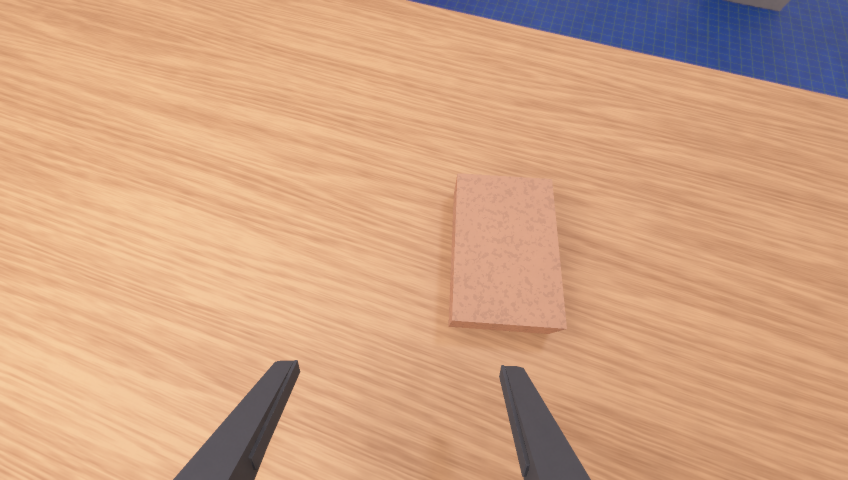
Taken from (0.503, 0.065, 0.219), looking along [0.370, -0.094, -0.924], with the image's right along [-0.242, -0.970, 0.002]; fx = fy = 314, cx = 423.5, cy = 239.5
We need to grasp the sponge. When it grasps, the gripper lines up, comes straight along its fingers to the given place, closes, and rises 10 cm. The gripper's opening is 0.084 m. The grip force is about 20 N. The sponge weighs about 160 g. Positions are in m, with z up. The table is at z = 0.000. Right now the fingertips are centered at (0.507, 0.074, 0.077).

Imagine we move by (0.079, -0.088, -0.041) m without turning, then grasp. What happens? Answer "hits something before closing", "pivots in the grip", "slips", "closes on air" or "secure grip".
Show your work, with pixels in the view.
Open fingertips: (445, 206) and (573, 209)
Their height above the table: 0.036 m
Way in: clear.
Between the pads: nothing. They close 0.006 m to the side of it.
Answer: closes on air

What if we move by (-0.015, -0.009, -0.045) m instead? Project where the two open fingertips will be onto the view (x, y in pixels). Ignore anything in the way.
(348, 391) and (505, 394)

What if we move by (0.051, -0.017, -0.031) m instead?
(339, 265) and (485, 269)

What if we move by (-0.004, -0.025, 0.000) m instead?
(359, 361) and (559, 366)

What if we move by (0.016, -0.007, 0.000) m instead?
(311, 324) and (502, 329)
